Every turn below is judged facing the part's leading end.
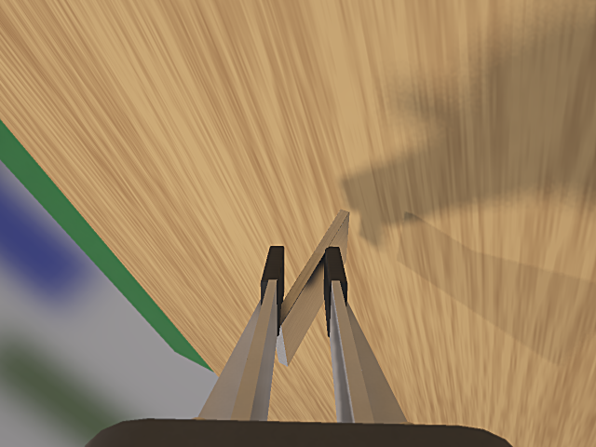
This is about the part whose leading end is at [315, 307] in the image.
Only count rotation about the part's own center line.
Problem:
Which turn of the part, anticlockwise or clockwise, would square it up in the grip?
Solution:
clockwise
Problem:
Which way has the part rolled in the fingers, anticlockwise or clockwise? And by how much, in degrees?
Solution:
27 deg anticlockwise
